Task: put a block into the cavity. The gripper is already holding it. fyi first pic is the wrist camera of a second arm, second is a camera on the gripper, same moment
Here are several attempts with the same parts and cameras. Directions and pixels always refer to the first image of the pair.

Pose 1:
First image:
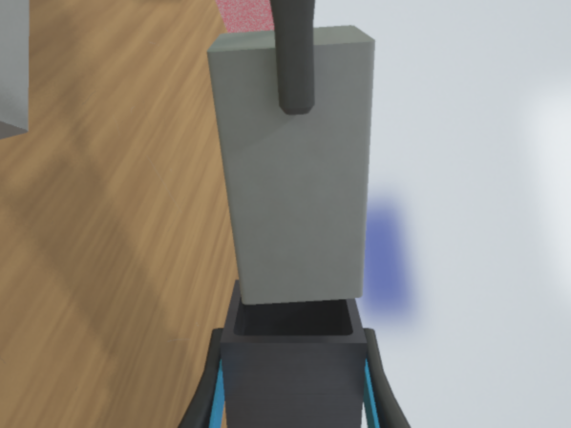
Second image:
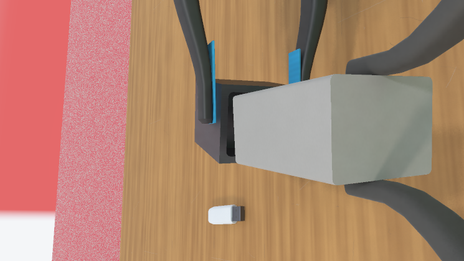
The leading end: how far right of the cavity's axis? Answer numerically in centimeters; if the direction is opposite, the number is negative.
0.23
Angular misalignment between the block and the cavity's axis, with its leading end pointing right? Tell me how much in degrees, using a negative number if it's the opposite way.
2
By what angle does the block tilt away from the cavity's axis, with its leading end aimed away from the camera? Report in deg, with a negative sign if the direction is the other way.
10
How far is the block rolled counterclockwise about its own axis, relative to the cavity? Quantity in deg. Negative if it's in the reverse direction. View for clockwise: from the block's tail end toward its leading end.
2
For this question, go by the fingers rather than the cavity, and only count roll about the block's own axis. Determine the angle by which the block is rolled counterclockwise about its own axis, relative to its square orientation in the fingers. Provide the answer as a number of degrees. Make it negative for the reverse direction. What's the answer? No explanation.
2
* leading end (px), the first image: (299, 270)

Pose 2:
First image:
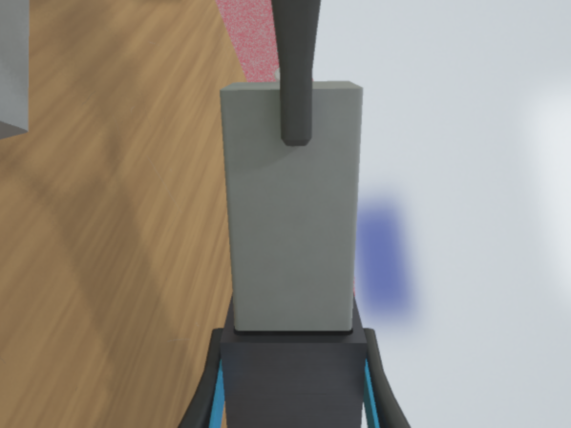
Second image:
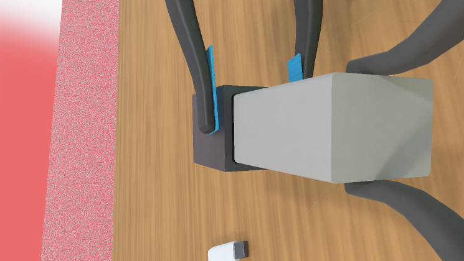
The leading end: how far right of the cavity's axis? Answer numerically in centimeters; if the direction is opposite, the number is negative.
0.00
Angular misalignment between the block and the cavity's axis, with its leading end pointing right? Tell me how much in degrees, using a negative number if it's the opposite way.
0
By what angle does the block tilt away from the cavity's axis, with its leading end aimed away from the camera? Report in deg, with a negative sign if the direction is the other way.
0
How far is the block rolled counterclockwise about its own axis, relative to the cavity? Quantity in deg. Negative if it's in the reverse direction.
0
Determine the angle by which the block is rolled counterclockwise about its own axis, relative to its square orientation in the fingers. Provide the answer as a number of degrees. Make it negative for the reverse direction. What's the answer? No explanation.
0
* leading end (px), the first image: (292, 303)

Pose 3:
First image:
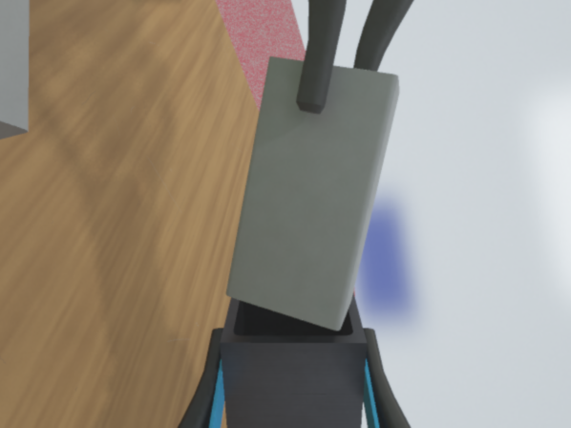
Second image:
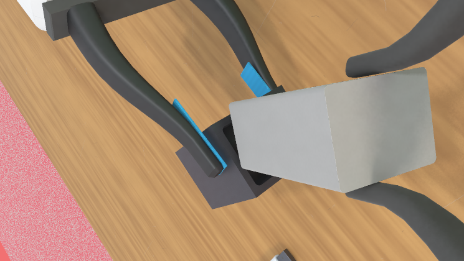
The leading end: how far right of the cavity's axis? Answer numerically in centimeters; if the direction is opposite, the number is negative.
-0.02
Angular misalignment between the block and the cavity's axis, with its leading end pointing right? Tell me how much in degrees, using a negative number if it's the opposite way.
-12
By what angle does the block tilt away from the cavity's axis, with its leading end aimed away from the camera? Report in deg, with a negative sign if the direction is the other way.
-11
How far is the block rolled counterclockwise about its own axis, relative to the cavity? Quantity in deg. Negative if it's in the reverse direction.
-17
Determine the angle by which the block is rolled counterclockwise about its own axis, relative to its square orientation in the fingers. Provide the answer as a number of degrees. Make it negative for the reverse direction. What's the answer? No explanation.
11
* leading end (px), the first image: (292, 297)
